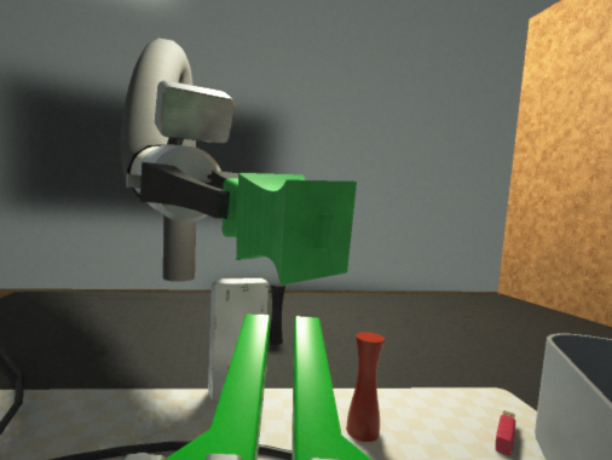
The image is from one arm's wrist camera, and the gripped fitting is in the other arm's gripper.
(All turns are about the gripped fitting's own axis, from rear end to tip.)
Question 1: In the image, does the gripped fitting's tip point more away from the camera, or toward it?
Toward
